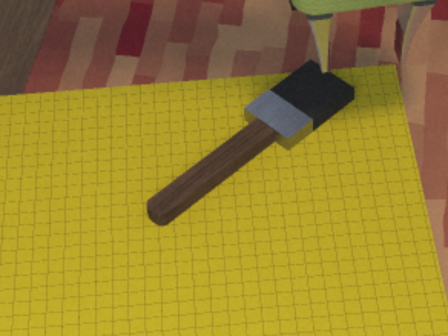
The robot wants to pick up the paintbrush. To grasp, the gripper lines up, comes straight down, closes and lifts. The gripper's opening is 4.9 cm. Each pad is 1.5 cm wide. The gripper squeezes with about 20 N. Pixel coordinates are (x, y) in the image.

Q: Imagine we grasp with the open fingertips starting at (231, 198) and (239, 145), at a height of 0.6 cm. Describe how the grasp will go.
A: A finger hits the paintbrush on the way in.
